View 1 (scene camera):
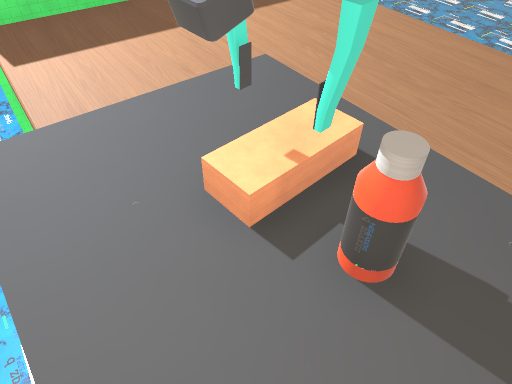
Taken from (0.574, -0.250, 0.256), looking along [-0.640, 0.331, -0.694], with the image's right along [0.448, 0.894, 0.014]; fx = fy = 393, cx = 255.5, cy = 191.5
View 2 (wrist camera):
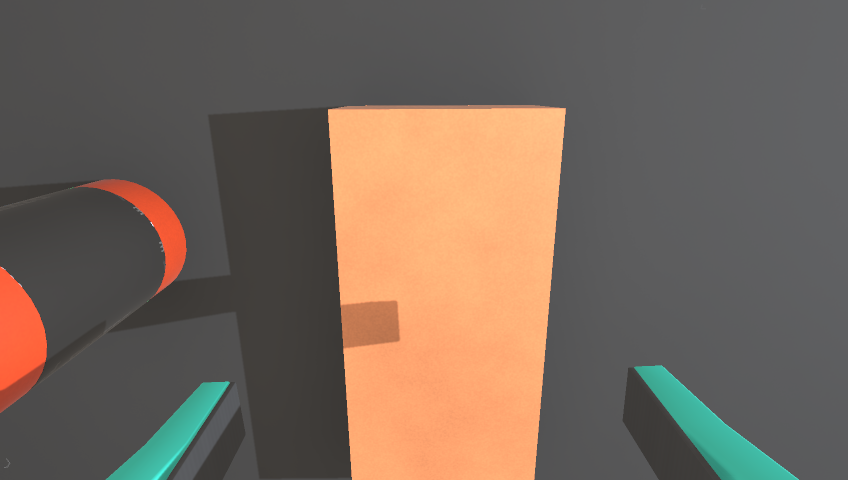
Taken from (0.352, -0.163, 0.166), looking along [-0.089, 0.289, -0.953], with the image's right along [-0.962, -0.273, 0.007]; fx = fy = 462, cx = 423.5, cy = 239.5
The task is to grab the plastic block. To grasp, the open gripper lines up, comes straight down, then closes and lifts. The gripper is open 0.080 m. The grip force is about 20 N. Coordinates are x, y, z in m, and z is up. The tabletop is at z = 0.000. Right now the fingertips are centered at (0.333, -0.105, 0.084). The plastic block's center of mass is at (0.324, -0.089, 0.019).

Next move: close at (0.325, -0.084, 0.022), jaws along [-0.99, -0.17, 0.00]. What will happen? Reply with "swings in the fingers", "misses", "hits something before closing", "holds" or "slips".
holds
